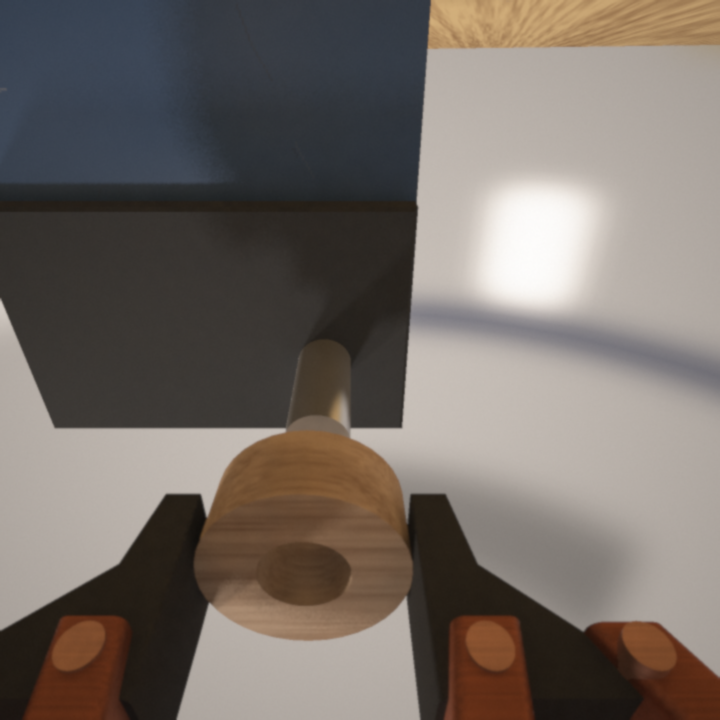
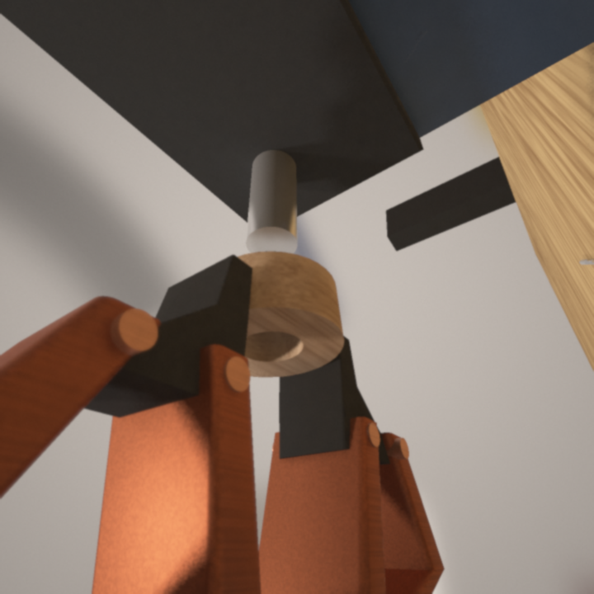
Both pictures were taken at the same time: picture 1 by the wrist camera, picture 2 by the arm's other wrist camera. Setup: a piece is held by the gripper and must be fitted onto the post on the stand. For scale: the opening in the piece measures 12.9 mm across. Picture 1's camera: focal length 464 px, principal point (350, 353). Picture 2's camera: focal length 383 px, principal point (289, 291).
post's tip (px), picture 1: (317, 441)
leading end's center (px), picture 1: (310, 503)
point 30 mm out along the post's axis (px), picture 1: (303, 598)
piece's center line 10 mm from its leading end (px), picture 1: (305, 557)
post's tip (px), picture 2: (271, 244)
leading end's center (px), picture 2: (269, 295)
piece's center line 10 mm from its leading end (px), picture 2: (270, 335)
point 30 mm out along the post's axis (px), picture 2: (267, 361)
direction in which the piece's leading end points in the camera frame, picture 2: [-0.05, -0.81, 0.59]
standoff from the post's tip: 14.5 mm
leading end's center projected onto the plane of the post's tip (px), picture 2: (271, 244)
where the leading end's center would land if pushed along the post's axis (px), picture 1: (316, 441)

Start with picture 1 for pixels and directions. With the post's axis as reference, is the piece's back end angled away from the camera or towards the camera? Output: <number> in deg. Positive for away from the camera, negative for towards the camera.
-3

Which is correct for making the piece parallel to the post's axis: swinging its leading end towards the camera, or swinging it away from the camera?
towards

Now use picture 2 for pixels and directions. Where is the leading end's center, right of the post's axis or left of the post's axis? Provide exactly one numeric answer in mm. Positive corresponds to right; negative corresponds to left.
-0.1

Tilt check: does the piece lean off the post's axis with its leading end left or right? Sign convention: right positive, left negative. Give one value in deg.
-3

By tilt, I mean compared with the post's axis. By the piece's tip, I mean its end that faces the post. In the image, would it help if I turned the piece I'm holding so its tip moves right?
Yes
